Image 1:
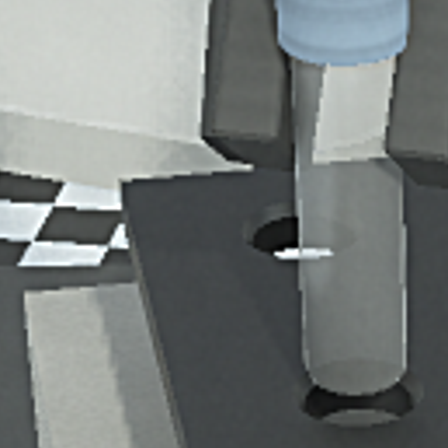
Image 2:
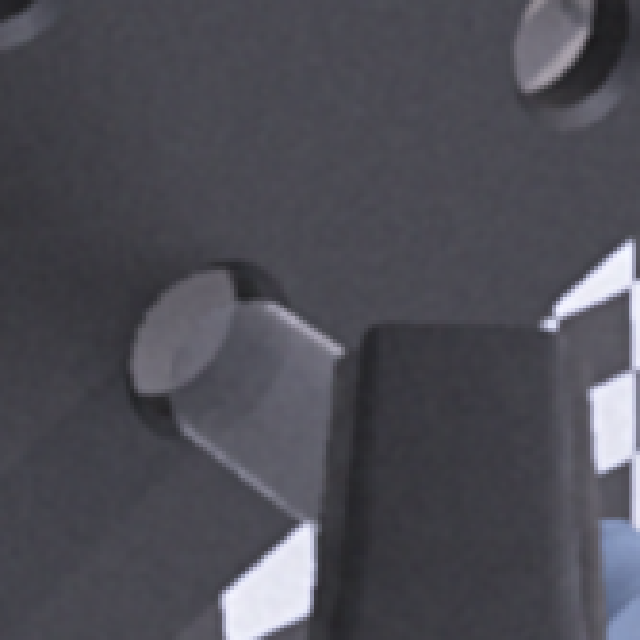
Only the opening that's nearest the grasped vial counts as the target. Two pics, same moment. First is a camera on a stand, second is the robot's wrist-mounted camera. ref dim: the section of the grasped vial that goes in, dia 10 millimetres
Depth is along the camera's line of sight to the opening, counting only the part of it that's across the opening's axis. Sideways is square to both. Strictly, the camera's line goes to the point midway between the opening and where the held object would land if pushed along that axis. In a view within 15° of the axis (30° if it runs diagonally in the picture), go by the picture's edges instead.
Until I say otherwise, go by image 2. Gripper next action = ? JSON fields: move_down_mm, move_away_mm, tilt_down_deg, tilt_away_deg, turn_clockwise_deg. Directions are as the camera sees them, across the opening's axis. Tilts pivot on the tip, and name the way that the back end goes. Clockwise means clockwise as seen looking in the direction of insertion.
{"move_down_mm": -0.1, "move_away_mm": 0.0, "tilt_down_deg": 0, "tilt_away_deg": 0, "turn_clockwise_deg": 0}
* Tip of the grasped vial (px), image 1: (356, 371)
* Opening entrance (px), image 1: (358, 391)
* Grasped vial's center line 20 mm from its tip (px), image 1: (349, 187)
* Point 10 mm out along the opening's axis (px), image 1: (354, 301)
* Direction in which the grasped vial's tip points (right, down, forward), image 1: [-0.06, 0.83, 0.56]
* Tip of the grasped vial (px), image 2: (228, 367)
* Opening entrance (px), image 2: (210, 351)
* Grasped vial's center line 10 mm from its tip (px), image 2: (317, 431)
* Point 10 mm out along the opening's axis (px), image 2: (298, 414)
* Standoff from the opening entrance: 2 mm
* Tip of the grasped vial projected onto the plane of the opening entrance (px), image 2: (209, 353)
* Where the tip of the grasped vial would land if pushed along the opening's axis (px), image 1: (357, 390)
